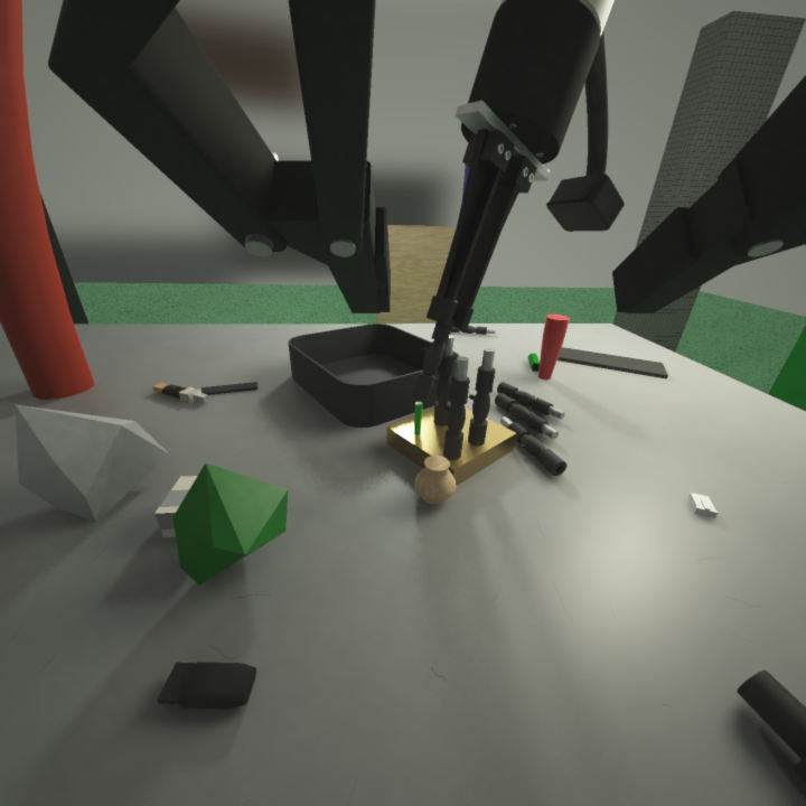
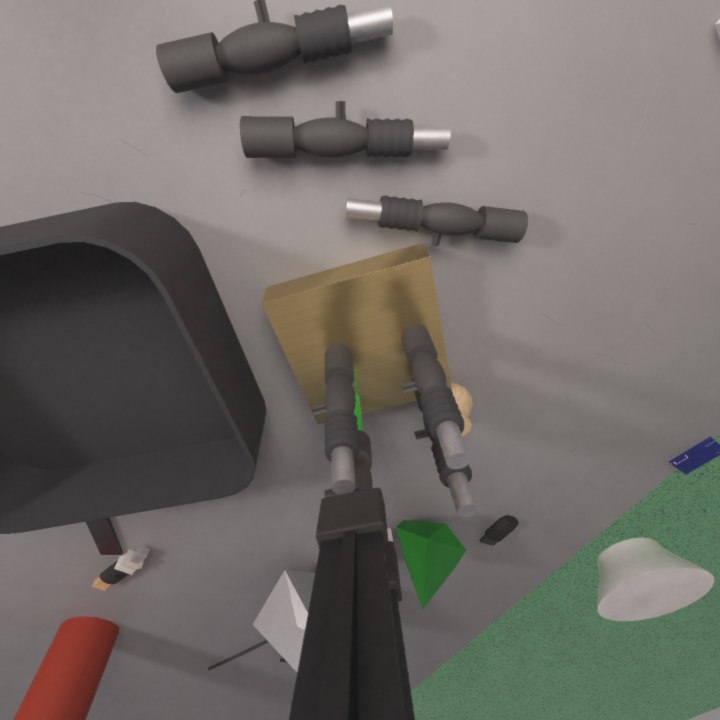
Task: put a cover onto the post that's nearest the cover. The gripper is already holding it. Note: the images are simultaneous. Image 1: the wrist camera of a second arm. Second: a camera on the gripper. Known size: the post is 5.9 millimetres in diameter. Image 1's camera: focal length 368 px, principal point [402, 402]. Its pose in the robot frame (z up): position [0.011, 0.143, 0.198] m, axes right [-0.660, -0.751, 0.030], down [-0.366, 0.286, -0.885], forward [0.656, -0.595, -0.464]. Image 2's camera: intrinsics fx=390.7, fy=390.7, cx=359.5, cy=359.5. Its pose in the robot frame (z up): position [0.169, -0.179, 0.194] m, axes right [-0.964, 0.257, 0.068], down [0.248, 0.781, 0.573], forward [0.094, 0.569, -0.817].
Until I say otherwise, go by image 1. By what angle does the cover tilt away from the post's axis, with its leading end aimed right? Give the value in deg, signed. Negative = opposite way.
-15

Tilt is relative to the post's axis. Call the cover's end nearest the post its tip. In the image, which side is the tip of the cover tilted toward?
Left

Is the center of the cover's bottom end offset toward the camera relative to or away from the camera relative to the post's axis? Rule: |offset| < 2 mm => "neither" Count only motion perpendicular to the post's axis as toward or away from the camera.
neither

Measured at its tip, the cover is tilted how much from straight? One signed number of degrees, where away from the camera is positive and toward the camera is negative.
-13°
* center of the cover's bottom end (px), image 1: [419, 397]
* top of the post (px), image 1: [419, 403]
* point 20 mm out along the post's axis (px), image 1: [420, 380]
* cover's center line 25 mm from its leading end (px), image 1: [429, 367]
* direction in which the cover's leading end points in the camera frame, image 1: [-0.30, 0.92, 0.25]
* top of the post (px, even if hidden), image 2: [357, 435]
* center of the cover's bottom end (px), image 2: [356, 442]
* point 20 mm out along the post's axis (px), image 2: [359, 468]
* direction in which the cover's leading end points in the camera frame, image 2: [0.00, -0.26, 0.96]
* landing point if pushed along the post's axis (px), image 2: [355, 434]
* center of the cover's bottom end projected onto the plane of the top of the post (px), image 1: [419, 402]

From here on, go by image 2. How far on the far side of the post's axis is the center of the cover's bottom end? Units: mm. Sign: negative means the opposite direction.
-1.0

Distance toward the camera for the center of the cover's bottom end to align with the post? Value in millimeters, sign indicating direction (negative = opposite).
-1.0
